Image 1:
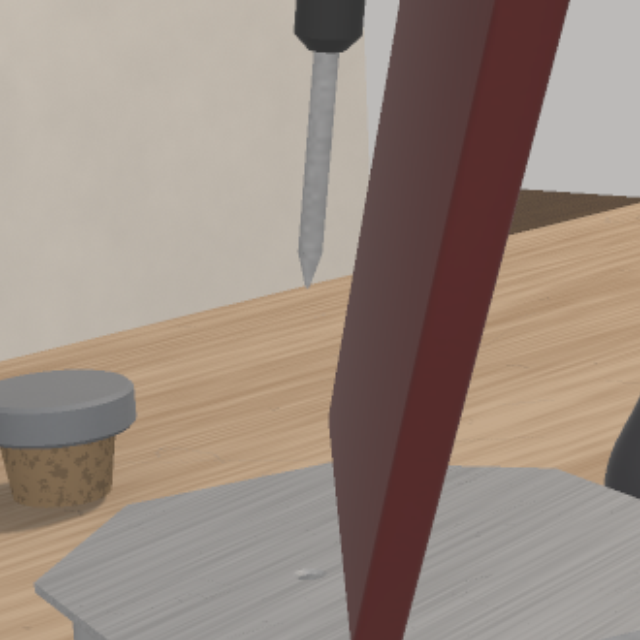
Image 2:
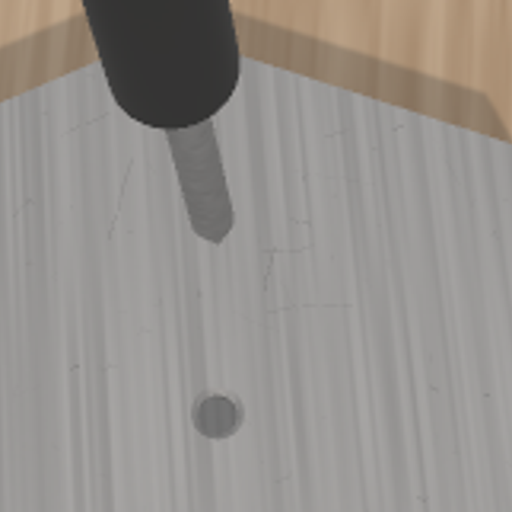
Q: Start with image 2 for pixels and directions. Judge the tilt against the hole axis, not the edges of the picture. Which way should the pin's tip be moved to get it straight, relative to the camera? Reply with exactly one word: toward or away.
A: toward
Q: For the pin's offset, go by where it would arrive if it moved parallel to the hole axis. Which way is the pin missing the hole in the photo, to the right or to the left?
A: It's missing it to the left.
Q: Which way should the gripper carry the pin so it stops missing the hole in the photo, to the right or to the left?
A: It should carry it to the right.
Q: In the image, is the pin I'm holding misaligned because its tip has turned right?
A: Yes
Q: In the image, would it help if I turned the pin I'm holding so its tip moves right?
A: No
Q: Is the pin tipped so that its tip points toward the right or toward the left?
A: Its tip points toward the right.
